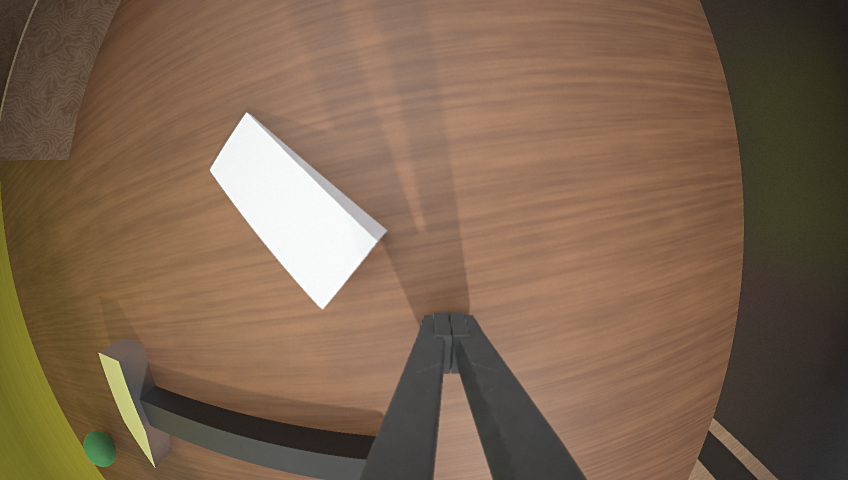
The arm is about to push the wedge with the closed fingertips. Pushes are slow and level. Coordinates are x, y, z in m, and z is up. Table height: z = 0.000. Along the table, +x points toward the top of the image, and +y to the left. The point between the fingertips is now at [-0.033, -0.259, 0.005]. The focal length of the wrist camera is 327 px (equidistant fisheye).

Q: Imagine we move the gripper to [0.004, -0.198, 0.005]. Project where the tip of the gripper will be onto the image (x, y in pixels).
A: [314, 251]

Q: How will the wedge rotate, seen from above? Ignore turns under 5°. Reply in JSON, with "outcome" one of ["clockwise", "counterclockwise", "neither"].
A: {"outcome": "clockwise"}

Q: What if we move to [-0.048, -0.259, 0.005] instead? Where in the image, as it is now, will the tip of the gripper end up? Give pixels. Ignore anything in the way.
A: [447, 356]
